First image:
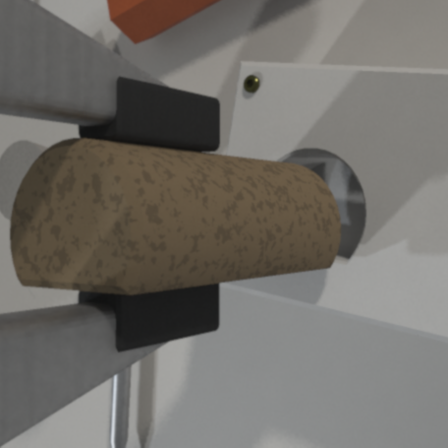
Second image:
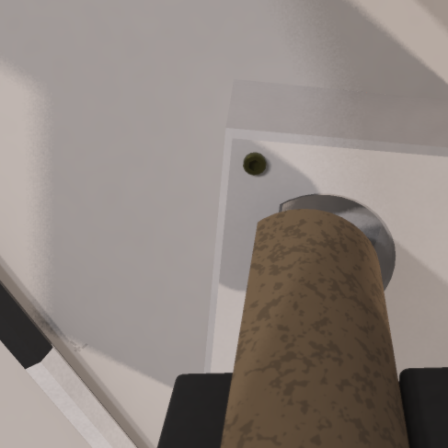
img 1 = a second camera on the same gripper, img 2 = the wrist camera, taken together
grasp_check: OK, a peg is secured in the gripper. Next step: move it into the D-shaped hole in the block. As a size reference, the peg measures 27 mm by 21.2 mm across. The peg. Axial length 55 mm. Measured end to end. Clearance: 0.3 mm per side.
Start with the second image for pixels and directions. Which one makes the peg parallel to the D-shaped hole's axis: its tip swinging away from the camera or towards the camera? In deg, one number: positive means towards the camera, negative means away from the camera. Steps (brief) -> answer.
Tip at [304, 272]
30 mm back along its center line: [300, 405]
If it were straight, that would be at [315, 404]
The difference has a component of 1.5 px towards the camera
At about 5.8 px/mm, that's 1.5 / 5.8 = 0.3 mm
Its tail end leans asin(0.3 / 30) = 1° that way, so its tip points away from the camera
=> 1
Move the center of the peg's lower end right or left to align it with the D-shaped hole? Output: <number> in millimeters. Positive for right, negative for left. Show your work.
Tip at [304, 272], D-shaped hole at [319, 262]
Gap along the axis ≈ 4.8 mm
Pushed straight in, it lands at [302, 256]
Its miss has a component of 15.8 px left
Scale that way ≈ 5.4 px/mm
Offset = 15.8 / 5.4 = 2.9 mm
=> 2.9
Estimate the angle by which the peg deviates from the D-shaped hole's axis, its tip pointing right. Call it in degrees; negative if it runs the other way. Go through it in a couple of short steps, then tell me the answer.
Tip at [304, 272]
30 mm back along its center line: [300, 405]
If it were straight, that would be at [315, 404]
The difference has a component of 15.1 px left
At about 7.5 px/mm, that's 15.1 / 7.5 = 2.0 mm
Its tail end leans asin(2.0 / 30) = 4° that way, so its tip points right
=> 4
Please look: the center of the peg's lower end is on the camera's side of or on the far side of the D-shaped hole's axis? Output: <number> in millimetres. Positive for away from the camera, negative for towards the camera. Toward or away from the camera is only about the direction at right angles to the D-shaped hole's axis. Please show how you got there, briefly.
The second image: tip at [304, 272], D-shaped hole at [319, 262]
The first image: tip at [287, 228], D-shaped hole at [305, 215]
Let g be the gap along the axis, d the offset away from the second image's camera, and s the offset to the right in the second image
s ≈ -2.9 mm
In the second image it looks 1.3 mm out along the axis: 0.57 g + 0.82 d + 0.02 s = 1.3
In the first image it looks 3.5 mm out along the axis: 0.53 g - 0.83 d + 0.15 s = 3.5
Solving: g = 4.8 mm, d = -1.7 mm
=> -1.7
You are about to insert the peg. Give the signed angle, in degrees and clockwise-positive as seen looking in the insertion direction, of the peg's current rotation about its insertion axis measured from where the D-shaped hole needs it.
-8°
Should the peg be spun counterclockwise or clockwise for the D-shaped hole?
Clockwise
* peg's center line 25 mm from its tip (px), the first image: [208, 230]
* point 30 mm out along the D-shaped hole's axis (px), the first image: [215, 203]
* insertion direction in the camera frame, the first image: [0.49, 0.07, 0.87]
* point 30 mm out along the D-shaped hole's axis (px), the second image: [334, 384]
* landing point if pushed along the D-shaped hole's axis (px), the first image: [299, 229]
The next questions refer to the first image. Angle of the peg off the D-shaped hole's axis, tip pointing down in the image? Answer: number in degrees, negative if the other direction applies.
-4
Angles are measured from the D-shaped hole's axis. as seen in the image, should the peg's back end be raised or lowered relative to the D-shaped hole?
it should be raised.
